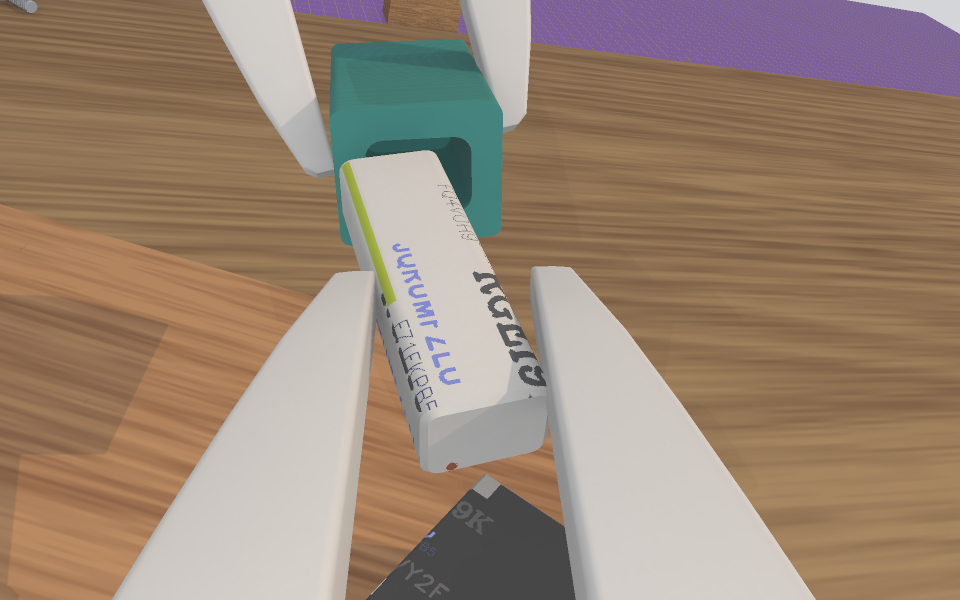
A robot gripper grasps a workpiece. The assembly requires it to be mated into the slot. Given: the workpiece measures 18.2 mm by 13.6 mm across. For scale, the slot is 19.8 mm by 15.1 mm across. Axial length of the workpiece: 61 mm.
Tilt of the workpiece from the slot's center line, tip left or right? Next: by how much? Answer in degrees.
left, 7 degrees
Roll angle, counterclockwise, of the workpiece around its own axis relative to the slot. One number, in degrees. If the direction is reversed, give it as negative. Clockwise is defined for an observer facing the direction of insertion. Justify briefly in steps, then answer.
Across its tip, its midline runs from [345, 189] to [432, 178]
Matched to the slot, that would run from [345, 189] to [432, 178]
So it's rolled about 0°
Answer: 0
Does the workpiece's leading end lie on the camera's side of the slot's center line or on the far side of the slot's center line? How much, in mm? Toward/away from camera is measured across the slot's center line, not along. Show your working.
Tip at [389, 183], slot at [419, 177]
Gap along the axis ≈ 2.3 mm
Pushed straight in, it lands at [388, 179]
Its miss has a component of 3.6 px towards the camera
Scale that way ≈ 4.97 px/mm
Offset = 3.6 / 4.97 = 0.7 mm
Answer: camera's side, 0.7 mm
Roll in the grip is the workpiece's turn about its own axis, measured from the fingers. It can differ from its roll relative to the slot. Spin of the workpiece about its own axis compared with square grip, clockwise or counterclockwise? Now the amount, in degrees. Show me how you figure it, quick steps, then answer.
Across its tip, its midline runs from [345, 189] to [432, 178]
Square in the fingers, that would run from [345, 191] to [432, 176]
So it's rolled about 3° clockwise
Answer: clockwise, 3 degrees
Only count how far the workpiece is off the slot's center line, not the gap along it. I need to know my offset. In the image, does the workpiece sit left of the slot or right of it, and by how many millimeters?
Left of it, 5.8 mm
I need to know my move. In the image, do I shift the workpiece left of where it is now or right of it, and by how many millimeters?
Right of it, 5.8 mm
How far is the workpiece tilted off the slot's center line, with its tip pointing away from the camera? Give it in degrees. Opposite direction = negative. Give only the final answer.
-12
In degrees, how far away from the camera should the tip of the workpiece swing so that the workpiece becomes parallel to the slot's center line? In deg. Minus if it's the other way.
12
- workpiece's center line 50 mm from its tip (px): [465, 376]
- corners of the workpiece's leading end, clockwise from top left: [342, 162], [432, 150], [432, 203], [347, 216]
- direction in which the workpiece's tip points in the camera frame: [-0.29, -0.65, 0.70]
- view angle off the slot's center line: 23 degrees
